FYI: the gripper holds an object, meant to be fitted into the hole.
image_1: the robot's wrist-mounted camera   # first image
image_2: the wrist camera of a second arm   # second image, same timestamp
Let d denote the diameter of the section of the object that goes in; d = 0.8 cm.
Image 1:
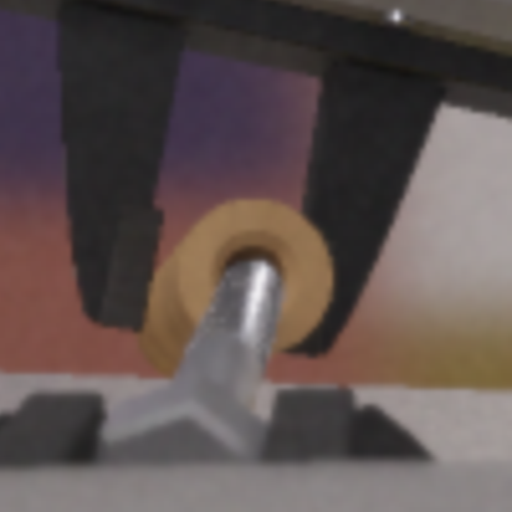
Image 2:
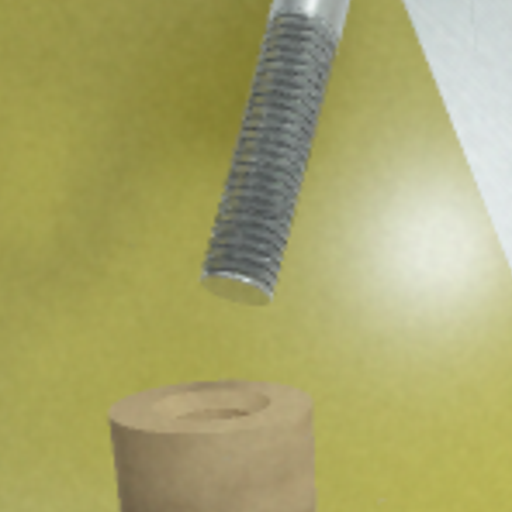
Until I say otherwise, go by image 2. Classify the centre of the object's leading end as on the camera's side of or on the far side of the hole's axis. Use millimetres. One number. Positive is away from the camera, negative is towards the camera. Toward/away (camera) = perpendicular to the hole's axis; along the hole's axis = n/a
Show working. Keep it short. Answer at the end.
Image 2: tip at [235, 291], hole at [212, 403]
Image 1: tip at [251, 292], hole at [256, 274]
Let g be the gap along the axis, d the offset away from image 2's camera, and s the offset to the right in image 2
s ≈ 3.1 mm
In image 2 it looks 11.2 mm out along the axis: 0.97 g + 0.26 d = 11.2
In image 1 it looks 1.3 mm across the axis (down is positive): 0.8 d - 0.6 s = 1.3
Solving: g = 10.5 mm, d = 4.0 mm
Answer: 4.0
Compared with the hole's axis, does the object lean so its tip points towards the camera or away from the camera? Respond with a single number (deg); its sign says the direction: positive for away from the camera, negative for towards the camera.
-25
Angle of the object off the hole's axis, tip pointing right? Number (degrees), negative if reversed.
-18
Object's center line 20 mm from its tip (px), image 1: [232, 344]
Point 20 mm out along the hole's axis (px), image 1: [295, 244]
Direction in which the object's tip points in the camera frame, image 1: [-0.02, -0.16, 0.99]
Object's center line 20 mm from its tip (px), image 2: [282, 114]
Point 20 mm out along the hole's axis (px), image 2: [196, 196]
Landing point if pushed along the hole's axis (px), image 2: [242, 392]
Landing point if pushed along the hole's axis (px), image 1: [233, 305]
